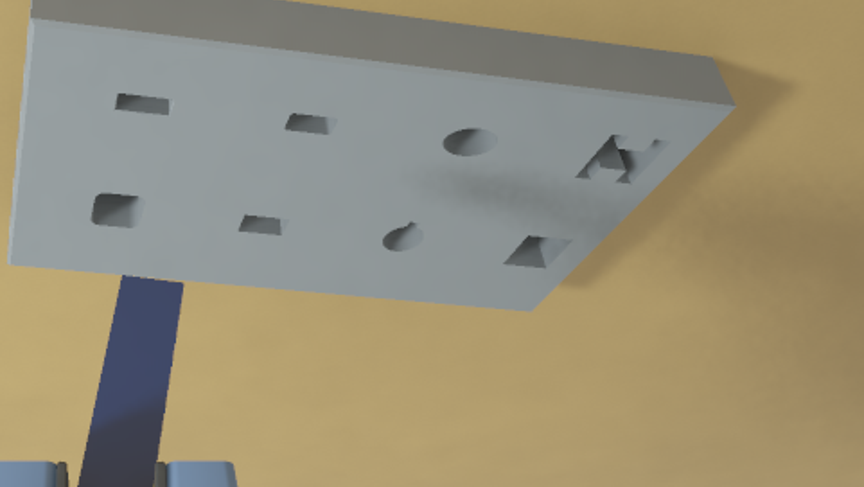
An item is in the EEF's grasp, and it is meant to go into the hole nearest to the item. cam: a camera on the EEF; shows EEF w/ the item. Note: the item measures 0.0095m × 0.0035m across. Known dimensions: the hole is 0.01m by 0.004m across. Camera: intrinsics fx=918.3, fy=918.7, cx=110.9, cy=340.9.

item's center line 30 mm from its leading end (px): (122, 453)
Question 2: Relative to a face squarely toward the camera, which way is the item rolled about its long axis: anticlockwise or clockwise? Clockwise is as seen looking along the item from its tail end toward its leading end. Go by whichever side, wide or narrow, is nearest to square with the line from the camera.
anticlockwise
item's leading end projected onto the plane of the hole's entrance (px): (146, 88)
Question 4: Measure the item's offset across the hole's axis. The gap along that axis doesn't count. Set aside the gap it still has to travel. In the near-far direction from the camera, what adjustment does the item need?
Move it farther from the camera.
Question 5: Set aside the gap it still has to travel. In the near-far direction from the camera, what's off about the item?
It's too near the camera.
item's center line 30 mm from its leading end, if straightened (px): (157, 468)
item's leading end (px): (152, 286)
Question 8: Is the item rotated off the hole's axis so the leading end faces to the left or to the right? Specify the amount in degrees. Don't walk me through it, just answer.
right, 9°
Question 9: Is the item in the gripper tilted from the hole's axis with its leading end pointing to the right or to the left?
right
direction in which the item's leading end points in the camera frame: [0.16, -0.78, 0.61]
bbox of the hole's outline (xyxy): [115, 93, 173, 116]
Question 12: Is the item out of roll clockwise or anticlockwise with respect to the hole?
anticlockwise
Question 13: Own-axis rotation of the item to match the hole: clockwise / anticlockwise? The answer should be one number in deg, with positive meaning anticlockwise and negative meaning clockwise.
-9
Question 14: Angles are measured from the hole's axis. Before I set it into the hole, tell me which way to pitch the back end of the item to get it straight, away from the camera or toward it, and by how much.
Away from the camera by 7°
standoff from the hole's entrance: 42.4 mm
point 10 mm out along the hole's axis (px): (145, 146)
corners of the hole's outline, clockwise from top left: (118, 93), (173, 100), (169, 116), (115, 110)
